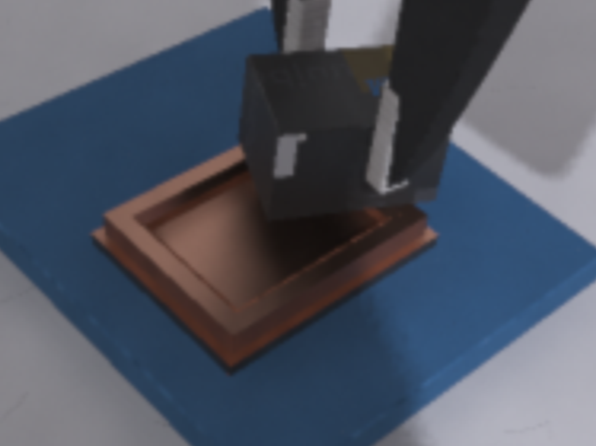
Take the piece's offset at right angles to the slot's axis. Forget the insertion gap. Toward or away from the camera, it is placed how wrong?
Too far away from the camera
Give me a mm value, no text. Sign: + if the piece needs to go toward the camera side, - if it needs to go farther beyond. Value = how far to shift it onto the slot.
14.0
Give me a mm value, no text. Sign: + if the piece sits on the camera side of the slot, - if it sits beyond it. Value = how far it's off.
-14.0
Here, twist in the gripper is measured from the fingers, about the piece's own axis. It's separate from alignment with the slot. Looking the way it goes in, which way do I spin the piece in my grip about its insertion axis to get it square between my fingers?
Counterclockwise
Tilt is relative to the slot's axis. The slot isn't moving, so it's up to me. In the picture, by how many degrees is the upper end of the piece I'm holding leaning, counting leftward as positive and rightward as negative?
-3.2°
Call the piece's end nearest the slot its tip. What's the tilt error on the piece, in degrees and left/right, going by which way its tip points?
3.2° left
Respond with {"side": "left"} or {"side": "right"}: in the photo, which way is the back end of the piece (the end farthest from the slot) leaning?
{"side": "right"}
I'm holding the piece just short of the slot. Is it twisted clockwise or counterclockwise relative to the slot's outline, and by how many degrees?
Clockwise, 25.3 degrees.
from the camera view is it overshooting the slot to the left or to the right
to the right
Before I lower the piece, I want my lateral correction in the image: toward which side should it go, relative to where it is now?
The left.
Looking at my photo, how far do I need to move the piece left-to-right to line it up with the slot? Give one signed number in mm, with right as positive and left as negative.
-13.5 mm
